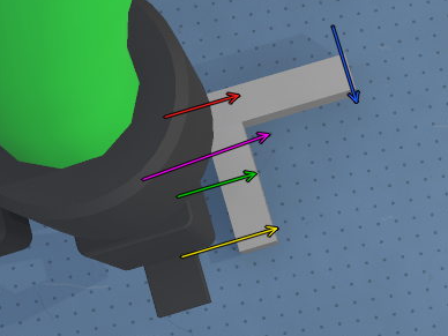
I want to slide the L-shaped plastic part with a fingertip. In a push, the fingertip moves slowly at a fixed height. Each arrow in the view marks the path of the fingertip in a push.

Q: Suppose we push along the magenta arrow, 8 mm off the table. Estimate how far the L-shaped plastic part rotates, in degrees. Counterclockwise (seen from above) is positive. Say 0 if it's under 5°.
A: 0
